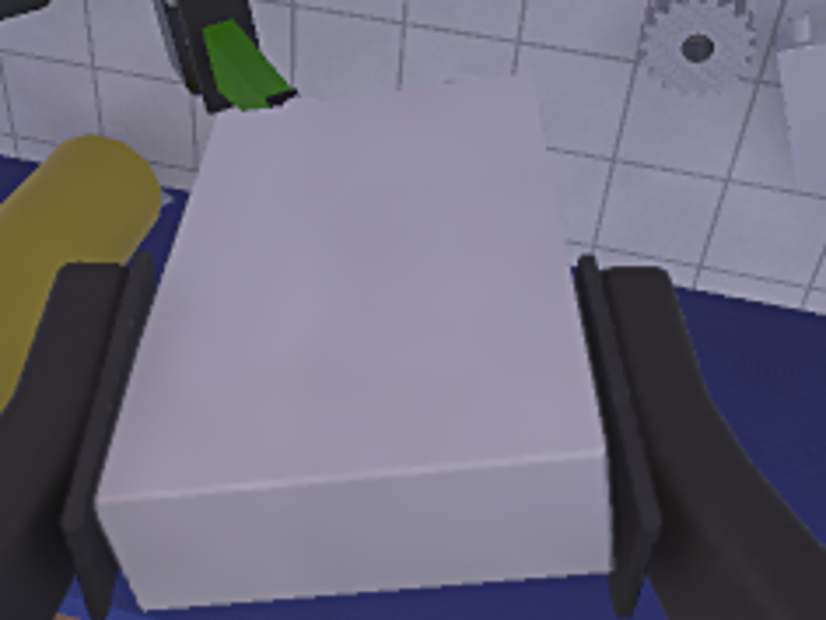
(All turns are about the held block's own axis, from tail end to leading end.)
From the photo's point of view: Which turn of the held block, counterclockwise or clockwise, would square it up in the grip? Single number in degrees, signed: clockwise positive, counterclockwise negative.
+11
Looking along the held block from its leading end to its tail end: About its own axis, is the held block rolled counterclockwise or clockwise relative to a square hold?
clockwise
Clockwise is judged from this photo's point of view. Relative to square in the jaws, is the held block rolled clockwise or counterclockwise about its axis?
counterclockwise
